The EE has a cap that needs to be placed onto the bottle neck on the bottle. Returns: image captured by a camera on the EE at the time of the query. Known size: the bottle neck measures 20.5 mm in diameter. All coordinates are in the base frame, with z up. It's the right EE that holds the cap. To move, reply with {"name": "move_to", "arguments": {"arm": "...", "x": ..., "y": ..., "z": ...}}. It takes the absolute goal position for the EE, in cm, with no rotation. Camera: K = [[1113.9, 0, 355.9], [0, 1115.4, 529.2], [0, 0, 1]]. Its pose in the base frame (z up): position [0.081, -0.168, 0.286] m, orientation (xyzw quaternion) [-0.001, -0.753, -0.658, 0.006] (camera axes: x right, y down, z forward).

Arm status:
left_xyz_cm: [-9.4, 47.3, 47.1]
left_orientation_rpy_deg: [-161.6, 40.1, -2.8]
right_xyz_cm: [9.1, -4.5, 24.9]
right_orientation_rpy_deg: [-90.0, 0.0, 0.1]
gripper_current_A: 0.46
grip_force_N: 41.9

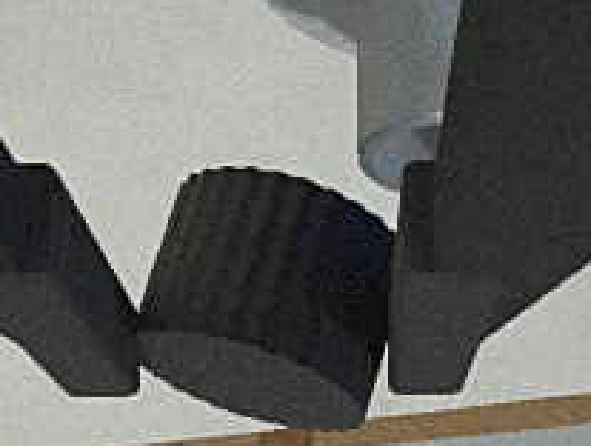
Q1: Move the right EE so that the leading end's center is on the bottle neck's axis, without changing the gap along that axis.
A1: {"name": "move_to", "arguments": {"arm": "right", "x": 7.4, "y": -4.7, "z": 24.9}}
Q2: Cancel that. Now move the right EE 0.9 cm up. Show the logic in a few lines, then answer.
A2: Now at [9.1, -4.5, 24.9]
Move by [0.0, 0.0, 0.9]
x: 9.1 + 0.0 = 9.1
y: -4.5 + 0.0 = -4.5
z: 24.9 + 0.9 = 25.8
=> {"name": "move_to", "arguments": {"arm": "right", "x": 9.1, "y": -4.5, "z": 25.8}}
